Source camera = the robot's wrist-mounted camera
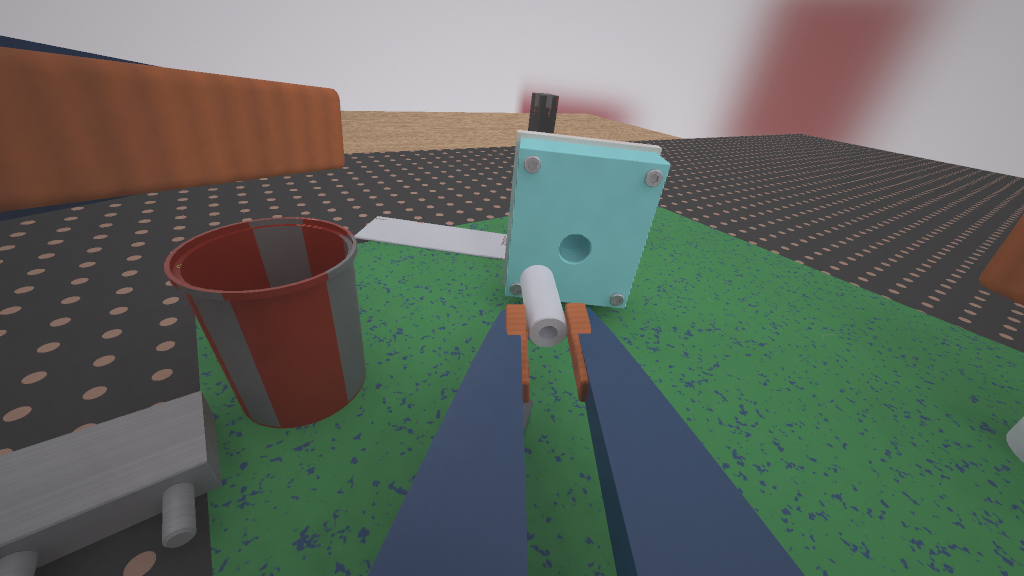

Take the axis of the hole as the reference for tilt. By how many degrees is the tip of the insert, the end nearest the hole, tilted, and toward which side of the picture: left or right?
6° to the left
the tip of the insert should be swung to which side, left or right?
right
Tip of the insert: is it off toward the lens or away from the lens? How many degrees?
Toward the lens, 4°
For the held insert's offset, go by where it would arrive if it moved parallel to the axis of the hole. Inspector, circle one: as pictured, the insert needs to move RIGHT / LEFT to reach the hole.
Right
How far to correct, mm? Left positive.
-16 mm
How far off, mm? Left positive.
16 mm
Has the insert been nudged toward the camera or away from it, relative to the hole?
Toward it
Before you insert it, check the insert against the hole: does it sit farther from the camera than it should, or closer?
Closer
